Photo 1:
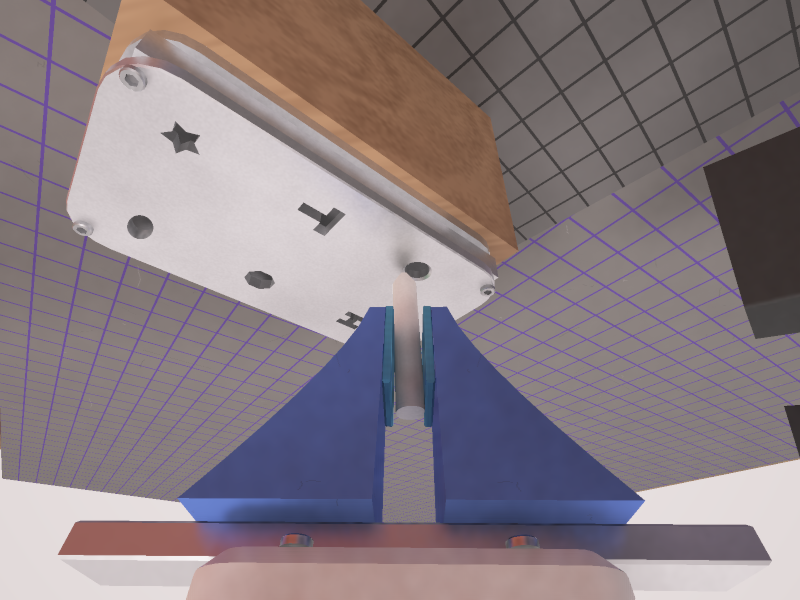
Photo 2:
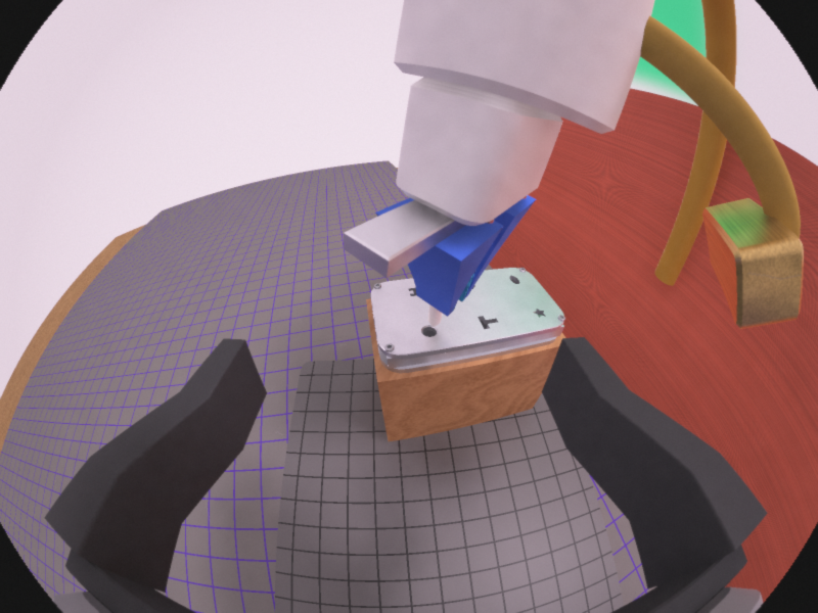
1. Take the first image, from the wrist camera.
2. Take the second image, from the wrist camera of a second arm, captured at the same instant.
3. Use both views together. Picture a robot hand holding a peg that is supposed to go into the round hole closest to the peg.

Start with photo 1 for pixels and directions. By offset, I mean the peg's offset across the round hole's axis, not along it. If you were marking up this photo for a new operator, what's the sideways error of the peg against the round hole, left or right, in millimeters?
Left, 4.1 mm
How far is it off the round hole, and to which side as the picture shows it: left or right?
4.1 mm to the left
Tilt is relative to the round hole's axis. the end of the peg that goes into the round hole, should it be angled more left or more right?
right
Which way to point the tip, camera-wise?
Toward the camera.
